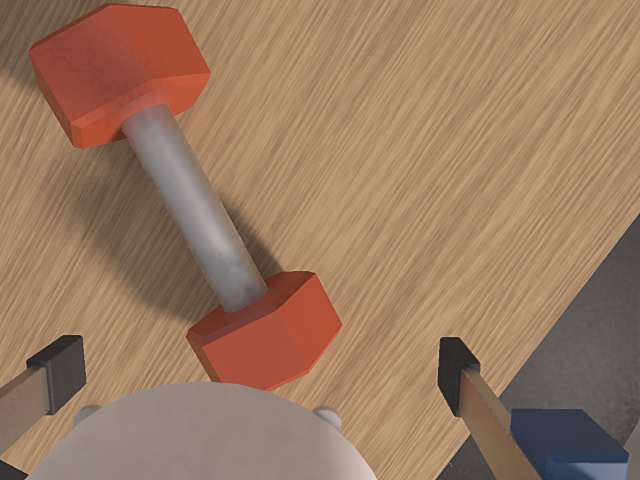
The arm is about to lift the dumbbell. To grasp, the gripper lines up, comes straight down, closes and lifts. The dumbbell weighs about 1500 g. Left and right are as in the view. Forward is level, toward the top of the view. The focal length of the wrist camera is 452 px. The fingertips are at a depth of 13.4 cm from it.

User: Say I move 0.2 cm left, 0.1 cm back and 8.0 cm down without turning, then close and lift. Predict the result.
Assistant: It slips out of the fingers as they lift.
